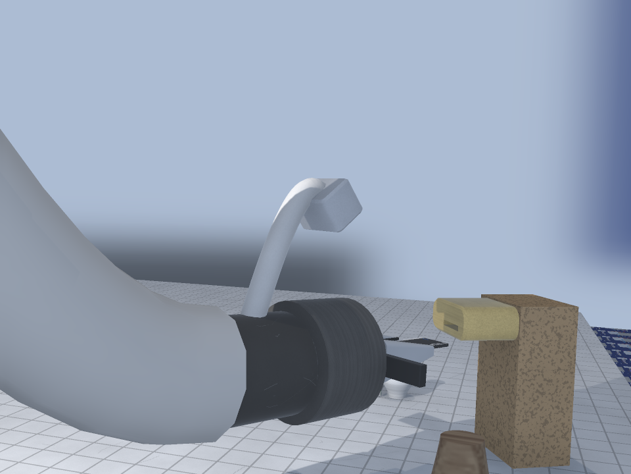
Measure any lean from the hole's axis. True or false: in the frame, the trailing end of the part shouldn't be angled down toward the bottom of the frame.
True

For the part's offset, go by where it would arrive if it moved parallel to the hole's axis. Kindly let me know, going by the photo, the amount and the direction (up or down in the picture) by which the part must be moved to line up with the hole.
Up, 11.5 mm

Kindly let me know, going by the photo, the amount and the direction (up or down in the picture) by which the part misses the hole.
Down, 11.5 mm

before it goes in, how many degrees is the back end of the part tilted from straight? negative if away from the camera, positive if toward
+29°

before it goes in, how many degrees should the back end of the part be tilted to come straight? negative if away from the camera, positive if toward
-29°

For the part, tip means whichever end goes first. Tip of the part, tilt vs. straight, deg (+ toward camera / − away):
-29°
